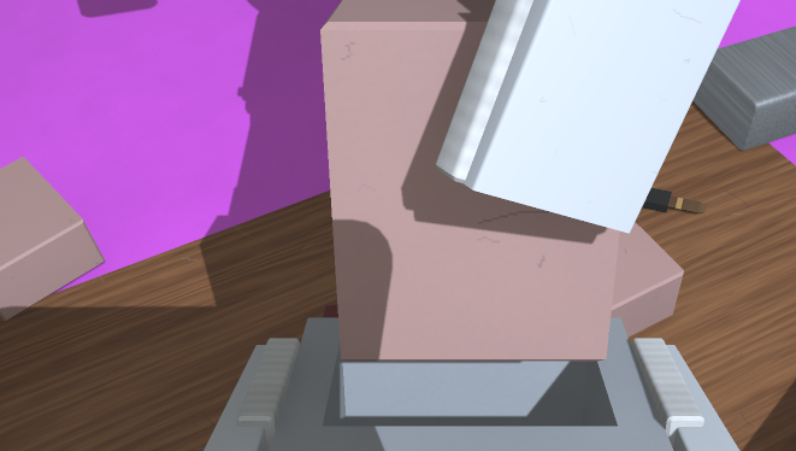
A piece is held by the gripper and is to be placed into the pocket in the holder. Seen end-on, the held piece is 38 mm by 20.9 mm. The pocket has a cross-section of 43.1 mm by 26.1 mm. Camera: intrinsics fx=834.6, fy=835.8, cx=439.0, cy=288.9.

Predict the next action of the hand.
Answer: It's lined up and straight, so guide it straight in.
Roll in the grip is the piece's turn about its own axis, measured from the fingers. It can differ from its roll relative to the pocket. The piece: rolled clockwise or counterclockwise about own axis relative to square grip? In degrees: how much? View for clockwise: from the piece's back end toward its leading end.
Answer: Clockwise, 25 deg
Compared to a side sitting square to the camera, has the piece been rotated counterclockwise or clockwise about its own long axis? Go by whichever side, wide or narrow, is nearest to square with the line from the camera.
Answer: Counterclockwise
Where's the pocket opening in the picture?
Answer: x=467, y=377
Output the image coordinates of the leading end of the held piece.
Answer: x=471, y=327
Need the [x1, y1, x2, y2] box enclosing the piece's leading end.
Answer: [347, 298, 599, 360]
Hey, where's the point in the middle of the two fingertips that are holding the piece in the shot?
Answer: x=465, y=156
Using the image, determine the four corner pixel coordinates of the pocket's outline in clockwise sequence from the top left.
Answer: x=341, y=336, x=589, y=336, x=617, y=426, x=322, y=426
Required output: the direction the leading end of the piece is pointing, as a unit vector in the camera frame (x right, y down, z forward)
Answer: [0.00, 0.89, 0.45]
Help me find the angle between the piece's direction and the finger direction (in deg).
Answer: 22 deg
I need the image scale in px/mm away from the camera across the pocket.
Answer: 3.4
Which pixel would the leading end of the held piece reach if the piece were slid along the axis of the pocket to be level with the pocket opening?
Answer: x=470, y=377
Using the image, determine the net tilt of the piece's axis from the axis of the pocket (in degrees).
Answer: 0 deg
